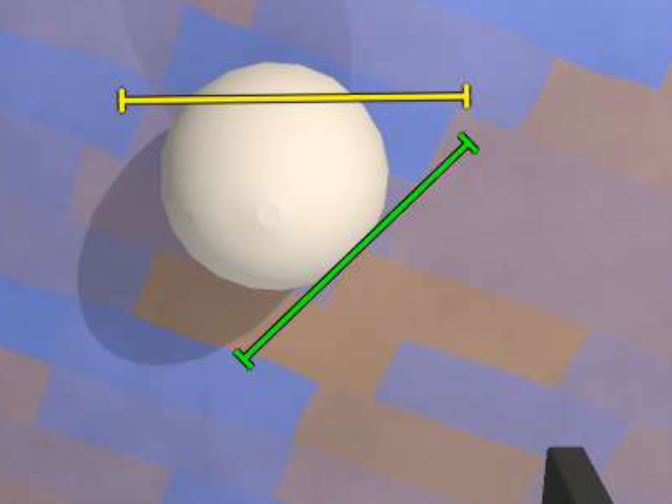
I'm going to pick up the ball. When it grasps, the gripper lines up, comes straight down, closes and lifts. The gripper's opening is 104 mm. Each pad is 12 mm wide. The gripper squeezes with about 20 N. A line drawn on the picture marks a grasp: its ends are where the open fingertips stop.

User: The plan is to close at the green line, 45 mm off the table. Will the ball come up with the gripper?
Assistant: No
